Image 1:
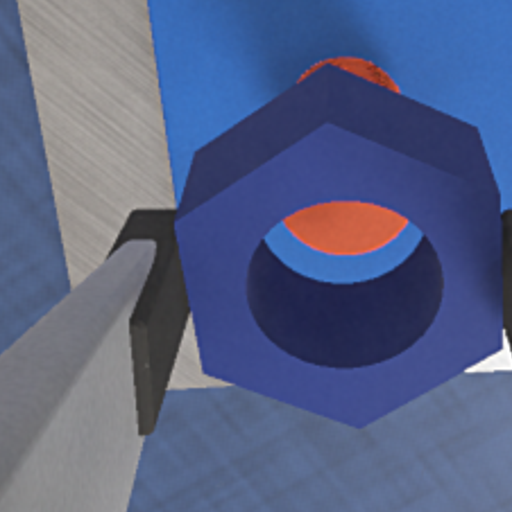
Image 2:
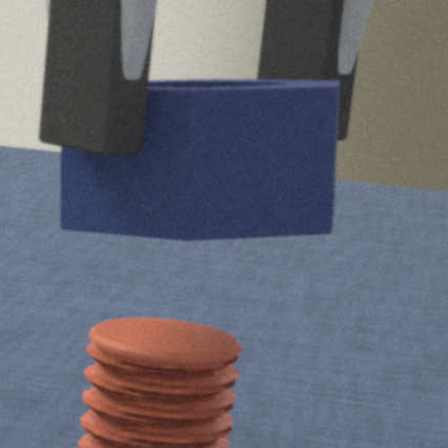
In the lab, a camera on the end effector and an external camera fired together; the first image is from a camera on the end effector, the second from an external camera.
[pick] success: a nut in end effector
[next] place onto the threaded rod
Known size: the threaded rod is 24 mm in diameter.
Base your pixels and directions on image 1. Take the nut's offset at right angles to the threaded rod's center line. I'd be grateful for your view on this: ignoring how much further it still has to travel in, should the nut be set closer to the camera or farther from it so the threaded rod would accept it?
farther
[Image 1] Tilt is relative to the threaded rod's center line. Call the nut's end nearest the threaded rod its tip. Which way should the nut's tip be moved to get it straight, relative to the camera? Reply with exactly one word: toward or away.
away
